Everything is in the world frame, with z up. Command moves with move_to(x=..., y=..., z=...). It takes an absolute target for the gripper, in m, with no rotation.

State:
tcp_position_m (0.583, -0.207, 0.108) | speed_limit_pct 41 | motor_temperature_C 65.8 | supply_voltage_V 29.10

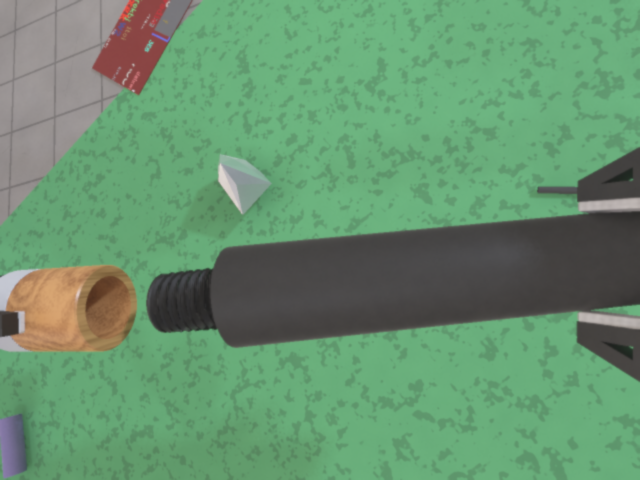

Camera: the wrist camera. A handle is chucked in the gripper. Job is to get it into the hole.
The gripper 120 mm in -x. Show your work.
Now at (0.583, -0.207, 0.108)
Move by (-0.120, 0.000, 0.000)
x: 0.583 - 0.120 = 0.463
y: -0.207 + 0.000 = -0.207
z: 0.108 + 0.000 = 0.108
Answer: move_to(x=0.463, y=-0.207, z=0.108)
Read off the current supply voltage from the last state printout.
29.10 V
